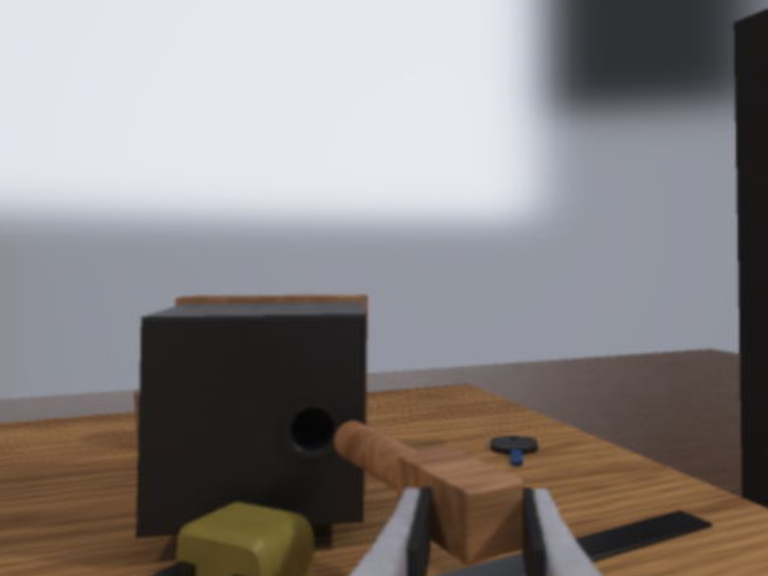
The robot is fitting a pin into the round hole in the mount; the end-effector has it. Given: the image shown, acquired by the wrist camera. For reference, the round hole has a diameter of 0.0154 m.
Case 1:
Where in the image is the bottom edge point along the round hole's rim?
(312, 452)
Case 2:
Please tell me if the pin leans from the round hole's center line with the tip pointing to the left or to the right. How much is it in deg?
22 degrees left
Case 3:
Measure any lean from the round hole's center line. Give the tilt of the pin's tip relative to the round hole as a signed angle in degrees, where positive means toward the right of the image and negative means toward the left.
-22°
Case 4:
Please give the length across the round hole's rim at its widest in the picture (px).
45
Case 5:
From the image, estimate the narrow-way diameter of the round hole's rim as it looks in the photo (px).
42
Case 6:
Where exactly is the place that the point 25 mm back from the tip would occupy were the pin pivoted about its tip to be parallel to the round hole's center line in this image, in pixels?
(352, 460)
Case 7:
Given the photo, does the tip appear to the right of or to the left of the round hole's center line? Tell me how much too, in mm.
13.7 mm right
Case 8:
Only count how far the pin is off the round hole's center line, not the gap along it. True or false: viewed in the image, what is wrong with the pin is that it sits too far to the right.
True
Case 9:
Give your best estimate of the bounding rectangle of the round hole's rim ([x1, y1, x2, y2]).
[290, 408, 334, 452]
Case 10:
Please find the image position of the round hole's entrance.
(312, 430)
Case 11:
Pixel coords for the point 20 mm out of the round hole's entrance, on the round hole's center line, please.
(309, 445)
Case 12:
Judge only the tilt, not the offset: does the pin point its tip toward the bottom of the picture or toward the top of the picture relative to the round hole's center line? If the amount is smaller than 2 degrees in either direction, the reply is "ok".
ok
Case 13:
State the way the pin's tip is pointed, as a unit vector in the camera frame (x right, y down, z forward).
[-0.53, 0.05, 0.84]
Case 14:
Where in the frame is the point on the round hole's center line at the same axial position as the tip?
(311, 436)
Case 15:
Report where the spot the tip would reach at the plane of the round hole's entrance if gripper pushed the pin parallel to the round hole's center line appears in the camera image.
(351, 432)
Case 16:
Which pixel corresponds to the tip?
(351, 439)
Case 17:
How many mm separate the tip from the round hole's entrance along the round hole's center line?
Unclear from nearly end-on: probably 3 to 29 mm. A look from the side would help.
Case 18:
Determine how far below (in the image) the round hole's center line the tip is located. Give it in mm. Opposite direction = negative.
+1.6
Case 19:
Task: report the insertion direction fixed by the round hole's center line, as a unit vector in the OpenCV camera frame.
[-0.18, 0.05, 0.98]
